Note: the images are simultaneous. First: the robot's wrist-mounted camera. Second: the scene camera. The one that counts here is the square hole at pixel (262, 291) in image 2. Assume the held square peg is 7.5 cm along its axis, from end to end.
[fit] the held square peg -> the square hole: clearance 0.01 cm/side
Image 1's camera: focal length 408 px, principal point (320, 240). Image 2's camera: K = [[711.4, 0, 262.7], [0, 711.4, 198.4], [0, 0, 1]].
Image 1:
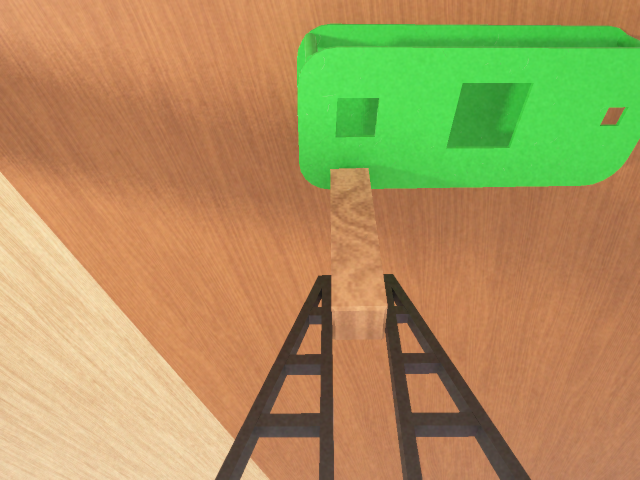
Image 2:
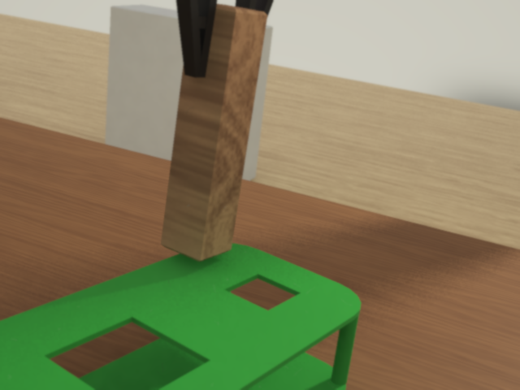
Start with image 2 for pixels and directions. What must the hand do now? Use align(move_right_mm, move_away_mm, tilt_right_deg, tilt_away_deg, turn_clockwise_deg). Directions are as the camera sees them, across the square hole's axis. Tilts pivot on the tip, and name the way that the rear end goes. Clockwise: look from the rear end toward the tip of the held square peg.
align(21.6, -18.5, -2, -3, 4)
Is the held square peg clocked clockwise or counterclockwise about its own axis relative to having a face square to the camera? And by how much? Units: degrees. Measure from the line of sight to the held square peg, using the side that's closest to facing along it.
clockwise, 35.9°
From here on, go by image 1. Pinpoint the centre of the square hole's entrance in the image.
(356, 118)
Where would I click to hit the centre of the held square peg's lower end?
(349, 183)
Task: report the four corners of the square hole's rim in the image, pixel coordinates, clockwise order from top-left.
(337, 98), (379, 98), (375, 137), (335, 137)
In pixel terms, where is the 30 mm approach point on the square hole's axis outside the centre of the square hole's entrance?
(367, 157)
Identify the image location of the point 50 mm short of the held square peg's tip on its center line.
(354, 265)
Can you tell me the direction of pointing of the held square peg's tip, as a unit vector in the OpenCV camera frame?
[0.01, -0.67, 0.75]
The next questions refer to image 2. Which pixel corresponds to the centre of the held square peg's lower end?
(195, 249)
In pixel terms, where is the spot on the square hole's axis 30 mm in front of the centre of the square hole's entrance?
(275, 195)
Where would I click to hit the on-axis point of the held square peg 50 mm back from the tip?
(217, 93)
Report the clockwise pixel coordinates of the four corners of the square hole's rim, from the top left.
(224, 289), (258, 273), (300, 292), (268, 310)
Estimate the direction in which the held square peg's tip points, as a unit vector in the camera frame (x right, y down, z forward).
[-0.16, 0.95, 0.28]
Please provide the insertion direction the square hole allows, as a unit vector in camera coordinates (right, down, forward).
[-0.11, 0.94, 0.34]
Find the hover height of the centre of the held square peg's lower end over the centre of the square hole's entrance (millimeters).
2.8 mm
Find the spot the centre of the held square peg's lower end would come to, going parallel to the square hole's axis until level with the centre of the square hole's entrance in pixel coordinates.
(195, 257)
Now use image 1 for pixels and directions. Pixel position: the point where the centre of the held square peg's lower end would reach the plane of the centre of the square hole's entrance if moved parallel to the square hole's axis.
(348, 179)
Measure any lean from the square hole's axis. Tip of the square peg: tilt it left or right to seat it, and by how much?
Left by 3.8°
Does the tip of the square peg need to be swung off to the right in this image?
No.
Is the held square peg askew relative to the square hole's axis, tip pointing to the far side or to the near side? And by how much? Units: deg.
far side, 1.2°
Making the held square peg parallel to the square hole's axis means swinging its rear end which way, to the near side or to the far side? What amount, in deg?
far side, 1.2°
